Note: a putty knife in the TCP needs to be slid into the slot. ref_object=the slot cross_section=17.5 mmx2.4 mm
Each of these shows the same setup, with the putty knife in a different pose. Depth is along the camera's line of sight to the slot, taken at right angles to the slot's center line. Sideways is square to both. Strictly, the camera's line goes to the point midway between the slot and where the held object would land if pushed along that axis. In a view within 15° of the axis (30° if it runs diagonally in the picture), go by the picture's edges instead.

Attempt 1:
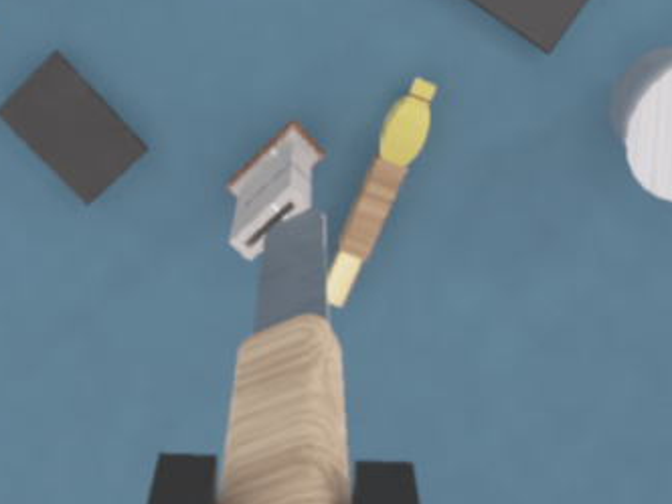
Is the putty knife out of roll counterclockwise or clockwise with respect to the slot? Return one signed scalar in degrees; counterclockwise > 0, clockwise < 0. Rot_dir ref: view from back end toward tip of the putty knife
-19
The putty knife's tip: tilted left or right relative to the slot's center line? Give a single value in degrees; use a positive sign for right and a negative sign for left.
0
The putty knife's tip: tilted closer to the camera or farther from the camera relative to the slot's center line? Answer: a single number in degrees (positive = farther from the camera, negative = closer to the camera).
0
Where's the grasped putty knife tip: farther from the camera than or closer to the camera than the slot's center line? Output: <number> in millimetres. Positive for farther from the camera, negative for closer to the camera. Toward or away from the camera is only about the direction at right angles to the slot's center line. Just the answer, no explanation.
-7
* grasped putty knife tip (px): (294, 216)
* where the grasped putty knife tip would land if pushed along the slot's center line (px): (295, 202)
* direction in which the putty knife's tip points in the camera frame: [0.03, -0.53, 0.85]
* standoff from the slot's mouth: 11 mm

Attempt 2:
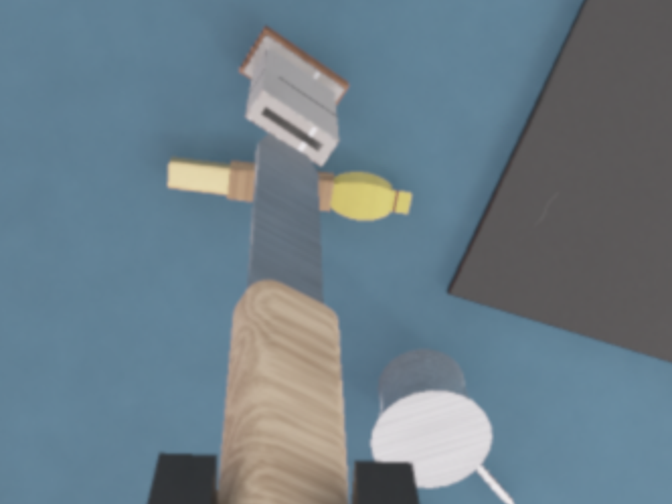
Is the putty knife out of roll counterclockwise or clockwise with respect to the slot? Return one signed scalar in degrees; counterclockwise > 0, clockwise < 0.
2
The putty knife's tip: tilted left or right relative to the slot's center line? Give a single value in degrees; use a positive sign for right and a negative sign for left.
-1
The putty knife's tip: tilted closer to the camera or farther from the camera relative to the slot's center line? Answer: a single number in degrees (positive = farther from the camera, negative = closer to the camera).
-6
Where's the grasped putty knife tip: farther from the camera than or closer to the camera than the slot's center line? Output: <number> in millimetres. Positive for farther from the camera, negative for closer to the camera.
1
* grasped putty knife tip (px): (288, 145)
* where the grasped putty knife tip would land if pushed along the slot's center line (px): (288, 135)
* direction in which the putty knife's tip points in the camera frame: [0.02, -0.65, 0.76]
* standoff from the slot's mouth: 8 mm

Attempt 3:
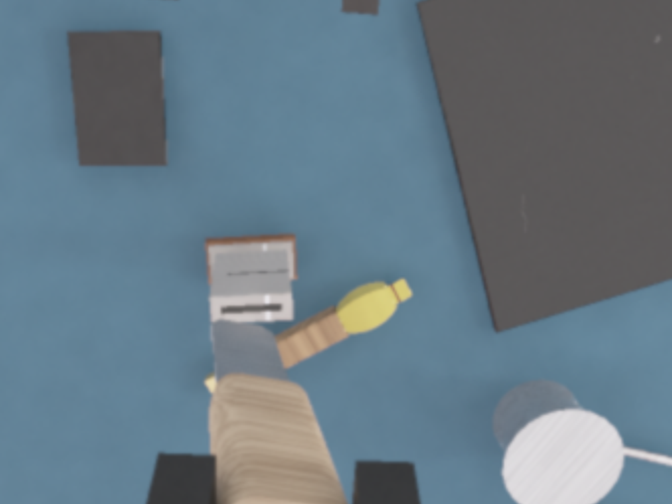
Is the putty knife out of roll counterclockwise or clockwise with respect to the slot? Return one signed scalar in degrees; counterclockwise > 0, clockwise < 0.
-15
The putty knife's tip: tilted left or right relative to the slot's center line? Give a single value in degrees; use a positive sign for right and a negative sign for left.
-3
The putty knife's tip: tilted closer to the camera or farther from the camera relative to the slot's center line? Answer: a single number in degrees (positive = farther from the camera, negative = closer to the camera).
7
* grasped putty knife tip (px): (240, 323)
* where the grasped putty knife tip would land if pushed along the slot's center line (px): (241, 308)
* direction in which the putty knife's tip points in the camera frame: [-0.08, -0.32, 0.94]
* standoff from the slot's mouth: 12 mm

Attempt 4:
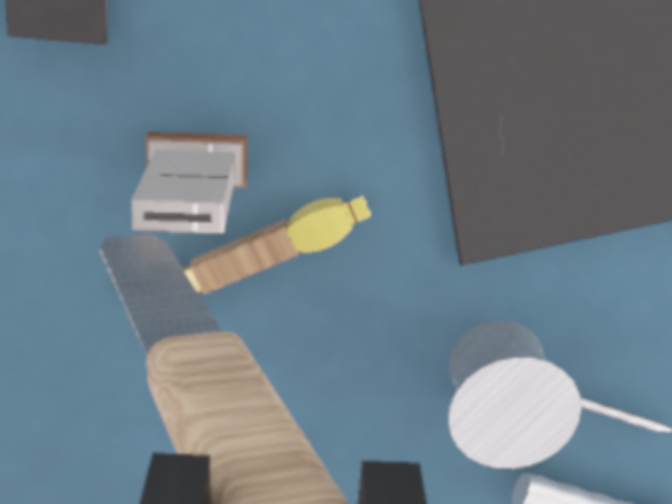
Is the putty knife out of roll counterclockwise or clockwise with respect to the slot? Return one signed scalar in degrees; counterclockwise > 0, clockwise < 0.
0
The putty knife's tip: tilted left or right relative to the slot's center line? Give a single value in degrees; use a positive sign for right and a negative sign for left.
-17
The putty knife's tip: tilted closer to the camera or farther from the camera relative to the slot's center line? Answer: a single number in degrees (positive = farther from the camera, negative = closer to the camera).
9
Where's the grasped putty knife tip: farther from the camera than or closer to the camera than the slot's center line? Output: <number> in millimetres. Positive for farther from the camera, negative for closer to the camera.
9
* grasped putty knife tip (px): (127, 236)
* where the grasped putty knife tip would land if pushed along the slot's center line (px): (129, 233)
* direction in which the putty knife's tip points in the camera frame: [-0.30, -0.48, 0.82]
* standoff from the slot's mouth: 2 mm

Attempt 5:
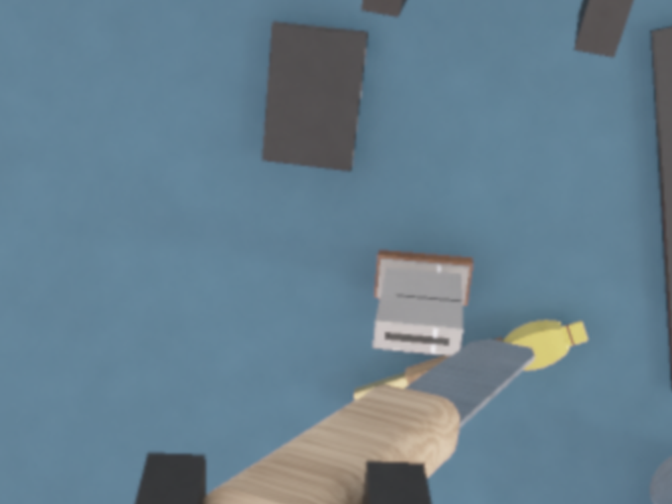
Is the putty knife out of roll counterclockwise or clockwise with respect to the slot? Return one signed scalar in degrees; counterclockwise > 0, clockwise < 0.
0
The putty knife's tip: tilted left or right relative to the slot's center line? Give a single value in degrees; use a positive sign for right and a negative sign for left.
17
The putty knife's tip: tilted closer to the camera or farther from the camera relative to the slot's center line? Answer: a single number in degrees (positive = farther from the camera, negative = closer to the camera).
12
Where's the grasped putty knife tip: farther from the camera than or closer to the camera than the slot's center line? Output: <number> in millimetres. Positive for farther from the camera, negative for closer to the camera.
0
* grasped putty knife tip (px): (510, 344)
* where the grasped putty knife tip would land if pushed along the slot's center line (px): (509, 334)
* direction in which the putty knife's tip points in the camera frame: [0.47, -0.27, 0.84]
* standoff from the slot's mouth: 6 mm

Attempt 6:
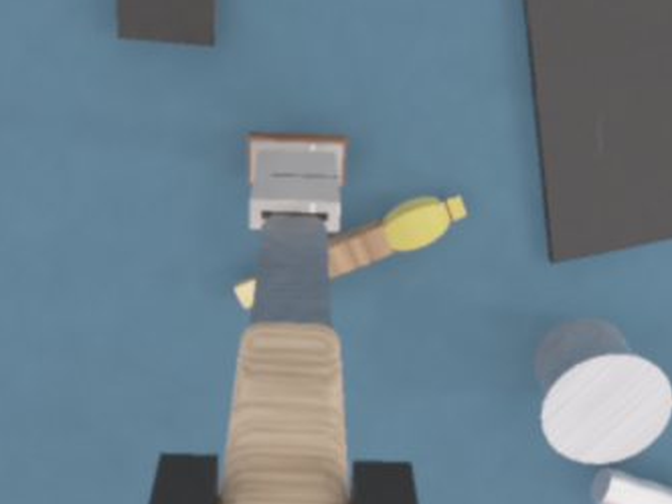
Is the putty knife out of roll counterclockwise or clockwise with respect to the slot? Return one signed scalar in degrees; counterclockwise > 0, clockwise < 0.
0
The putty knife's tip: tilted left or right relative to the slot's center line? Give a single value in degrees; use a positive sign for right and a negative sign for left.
0
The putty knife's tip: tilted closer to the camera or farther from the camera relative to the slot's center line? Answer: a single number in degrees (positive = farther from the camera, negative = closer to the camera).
0
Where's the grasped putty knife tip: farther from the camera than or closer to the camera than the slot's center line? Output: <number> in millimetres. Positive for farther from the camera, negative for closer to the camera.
0
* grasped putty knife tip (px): (294, 216)
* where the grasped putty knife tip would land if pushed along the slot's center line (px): (294, 216)
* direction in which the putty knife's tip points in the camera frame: [0.03, -0.53, 0.85]
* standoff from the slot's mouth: 0 mm

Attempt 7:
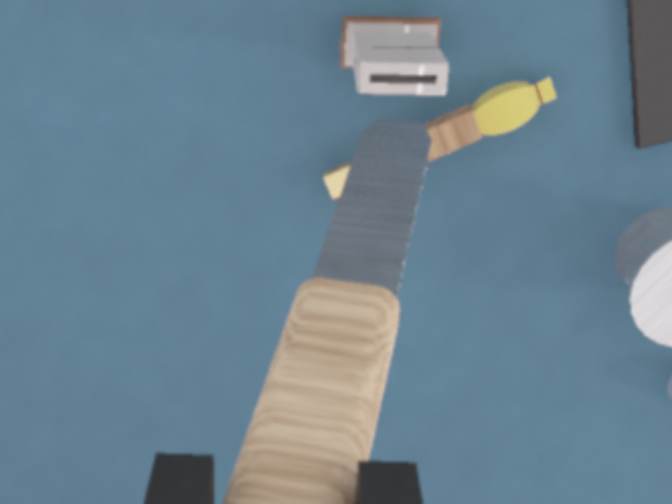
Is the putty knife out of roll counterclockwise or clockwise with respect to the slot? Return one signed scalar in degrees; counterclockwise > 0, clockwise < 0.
-1
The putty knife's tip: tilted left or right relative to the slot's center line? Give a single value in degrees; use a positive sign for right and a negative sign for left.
11
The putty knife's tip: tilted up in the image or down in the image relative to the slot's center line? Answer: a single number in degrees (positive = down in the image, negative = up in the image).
-12
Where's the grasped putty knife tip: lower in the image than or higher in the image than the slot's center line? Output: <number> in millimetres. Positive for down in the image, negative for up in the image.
4
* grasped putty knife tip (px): (400, 122)
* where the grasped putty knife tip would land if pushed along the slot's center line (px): (391, 92)
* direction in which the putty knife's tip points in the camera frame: [0.23, -0.68, 0.70]
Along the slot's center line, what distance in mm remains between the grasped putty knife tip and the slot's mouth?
Hard to tell from nearly end-on: probably 19 to 47 mm. A look from the side would help.

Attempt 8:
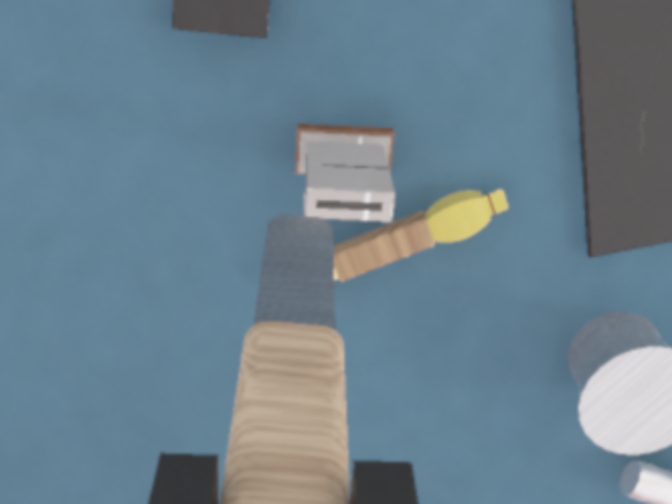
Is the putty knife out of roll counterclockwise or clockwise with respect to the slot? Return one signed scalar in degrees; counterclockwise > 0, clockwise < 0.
-2
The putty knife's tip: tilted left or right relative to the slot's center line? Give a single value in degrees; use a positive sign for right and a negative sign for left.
1
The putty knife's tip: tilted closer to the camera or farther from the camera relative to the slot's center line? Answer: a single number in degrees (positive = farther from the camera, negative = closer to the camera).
0
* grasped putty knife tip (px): (300, 216)
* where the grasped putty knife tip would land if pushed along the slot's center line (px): (300, 207)
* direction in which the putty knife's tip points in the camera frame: [0.04, -0.53, 0.85]
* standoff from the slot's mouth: 7 mm
